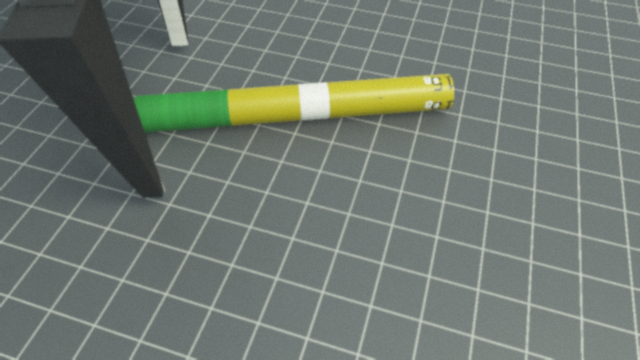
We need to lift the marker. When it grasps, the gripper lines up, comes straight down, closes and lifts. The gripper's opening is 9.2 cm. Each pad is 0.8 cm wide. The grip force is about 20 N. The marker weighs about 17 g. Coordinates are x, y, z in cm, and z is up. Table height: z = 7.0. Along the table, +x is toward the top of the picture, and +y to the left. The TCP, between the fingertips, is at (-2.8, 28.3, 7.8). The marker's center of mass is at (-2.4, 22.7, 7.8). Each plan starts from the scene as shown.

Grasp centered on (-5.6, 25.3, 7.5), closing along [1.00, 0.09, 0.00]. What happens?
It's held firmly, and lifts cleanly.

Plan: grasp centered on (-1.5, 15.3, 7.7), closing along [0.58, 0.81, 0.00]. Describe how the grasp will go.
A finger catches its edge, and pushes it aside.

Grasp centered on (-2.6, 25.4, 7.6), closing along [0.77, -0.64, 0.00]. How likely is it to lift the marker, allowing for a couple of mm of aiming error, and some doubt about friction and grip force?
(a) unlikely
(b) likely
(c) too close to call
b

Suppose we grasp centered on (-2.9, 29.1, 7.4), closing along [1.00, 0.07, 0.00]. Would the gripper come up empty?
No

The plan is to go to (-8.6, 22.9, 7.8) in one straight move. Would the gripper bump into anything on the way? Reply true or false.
true

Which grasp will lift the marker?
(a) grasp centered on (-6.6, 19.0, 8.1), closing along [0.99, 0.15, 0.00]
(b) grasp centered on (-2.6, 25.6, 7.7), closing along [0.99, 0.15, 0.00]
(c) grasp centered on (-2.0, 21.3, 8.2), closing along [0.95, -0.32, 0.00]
(b)
